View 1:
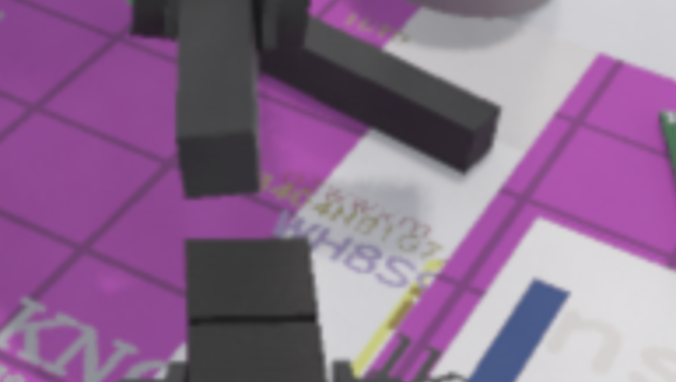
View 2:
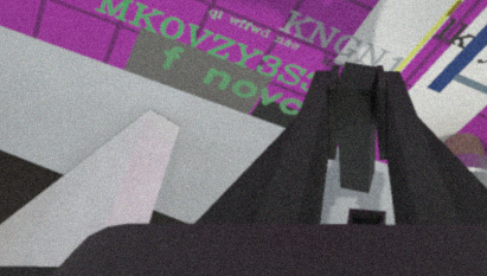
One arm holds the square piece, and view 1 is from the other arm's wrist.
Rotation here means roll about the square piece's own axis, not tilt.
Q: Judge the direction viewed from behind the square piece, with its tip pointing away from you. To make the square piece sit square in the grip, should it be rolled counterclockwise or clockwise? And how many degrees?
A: 13° counterclockwise
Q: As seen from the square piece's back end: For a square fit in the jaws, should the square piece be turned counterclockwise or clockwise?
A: Counterclockwise
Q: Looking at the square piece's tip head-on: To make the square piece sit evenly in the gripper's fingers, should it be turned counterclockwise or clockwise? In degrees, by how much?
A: 13° clockwise
